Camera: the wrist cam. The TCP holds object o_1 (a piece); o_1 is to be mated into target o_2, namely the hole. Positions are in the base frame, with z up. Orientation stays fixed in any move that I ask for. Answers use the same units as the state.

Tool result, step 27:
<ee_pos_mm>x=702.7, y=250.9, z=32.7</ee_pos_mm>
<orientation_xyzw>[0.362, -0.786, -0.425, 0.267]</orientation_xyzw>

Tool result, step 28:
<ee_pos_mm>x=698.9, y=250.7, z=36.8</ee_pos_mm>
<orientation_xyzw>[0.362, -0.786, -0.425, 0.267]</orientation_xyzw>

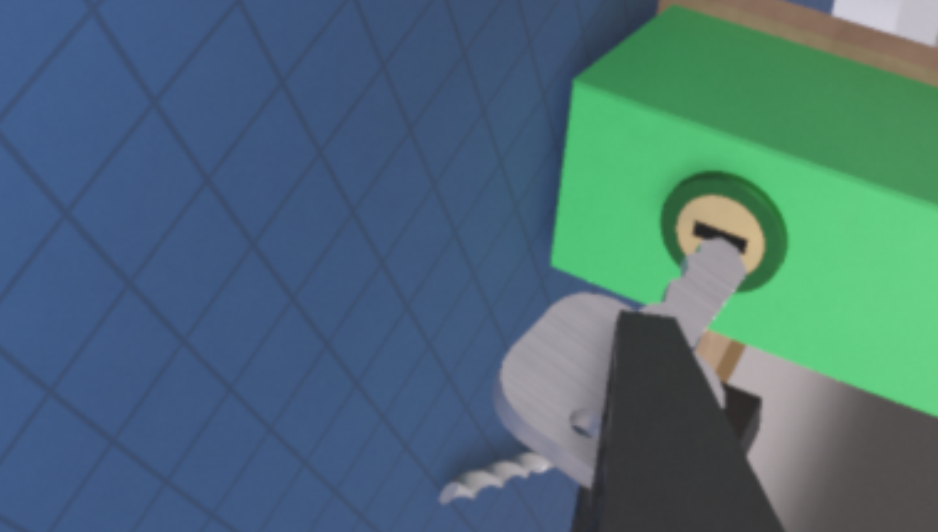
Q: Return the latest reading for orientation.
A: [0.362, -0.786, -0.425, 0.267]
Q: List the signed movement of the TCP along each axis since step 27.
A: x=-3.8, y=-0.2, z=4.1
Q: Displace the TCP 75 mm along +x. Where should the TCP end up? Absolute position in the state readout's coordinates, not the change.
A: x=773.9, y=250.7, z=36.8
